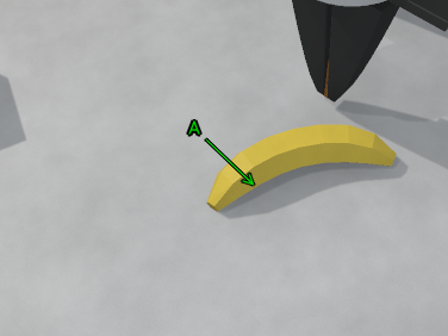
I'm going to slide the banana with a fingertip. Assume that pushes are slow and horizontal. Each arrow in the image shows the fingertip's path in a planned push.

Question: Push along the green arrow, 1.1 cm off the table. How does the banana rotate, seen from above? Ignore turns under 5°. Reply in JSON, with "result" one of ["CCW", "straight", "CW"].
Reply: {"result": "CCW"}
